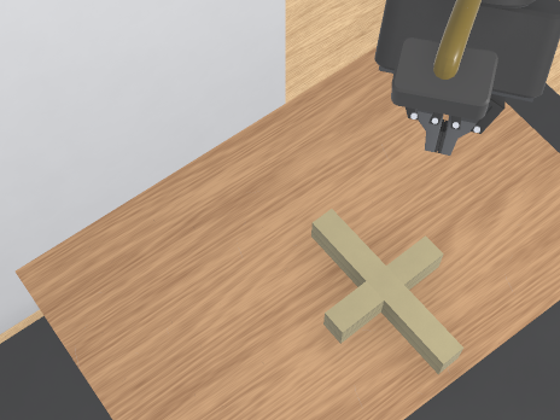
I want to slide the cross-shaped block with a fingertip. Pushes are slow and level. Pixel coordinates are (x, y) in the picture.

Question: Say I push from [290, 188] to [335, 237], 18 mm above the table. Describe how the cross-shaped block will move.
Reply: It slides along with almost no turn.
